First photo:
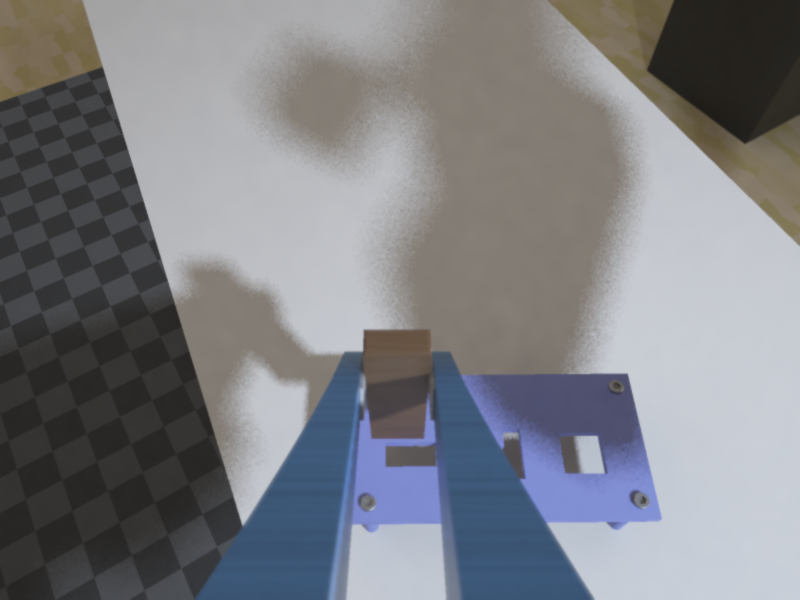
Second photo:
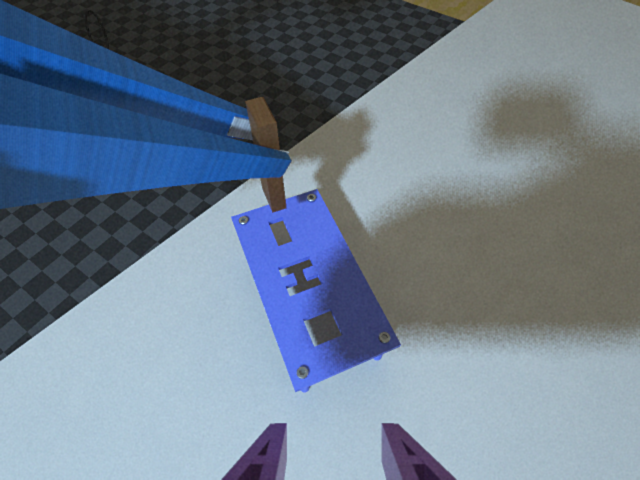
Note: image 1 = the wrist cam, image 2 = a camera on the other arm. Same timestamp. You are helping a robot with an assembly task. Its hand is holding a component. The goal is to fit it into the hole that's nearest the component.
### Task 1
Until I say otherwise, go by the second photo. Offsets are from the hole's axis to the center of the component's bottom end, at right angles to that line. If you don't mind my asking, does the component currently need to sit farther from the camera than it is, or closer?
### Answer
closer
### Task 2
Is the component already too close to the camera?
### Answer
No
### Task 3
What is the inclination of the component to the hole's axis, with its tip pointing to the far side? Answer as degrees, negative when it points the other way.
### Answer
0
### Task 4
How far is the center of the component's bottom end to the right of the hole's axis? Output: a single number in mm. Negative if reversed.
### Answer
-0.5
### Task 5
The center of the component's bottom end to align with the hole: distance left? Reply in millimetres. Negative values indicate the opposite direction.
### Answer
-0.5
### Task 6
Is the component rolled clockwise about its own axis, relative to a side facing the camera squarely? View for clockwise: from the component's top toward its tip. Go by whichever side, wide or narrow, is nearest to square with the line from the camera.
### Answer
no
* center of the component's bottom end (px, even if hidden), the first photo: (397, 428)
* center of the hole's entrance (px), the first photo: (410, 454)
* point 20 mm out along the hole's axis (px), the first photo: (411, 431)
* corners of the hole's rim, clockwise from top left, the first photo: (385, 442), (435, 442), (436, 466), (385, 466)
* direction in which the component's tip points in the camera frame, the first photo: [0.00, 0.55, 0.84]
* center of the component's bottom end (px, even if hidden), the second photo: (274, 199)
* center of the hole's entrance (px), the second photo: (280, 231)
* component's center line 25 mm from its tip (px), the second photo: (268, 163)
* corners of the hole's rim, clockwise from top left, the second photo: (267, 221), (282, 216), (293, 241), (278, 246)
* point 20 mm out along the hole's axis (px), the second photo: (276, 208)
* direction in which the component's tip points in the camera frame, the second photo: [0.00, 0.54, 0.84]
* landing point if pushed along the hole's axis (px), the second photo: (278, 224)
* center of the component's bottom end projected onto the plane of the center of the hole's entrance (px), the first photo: (397, 453)
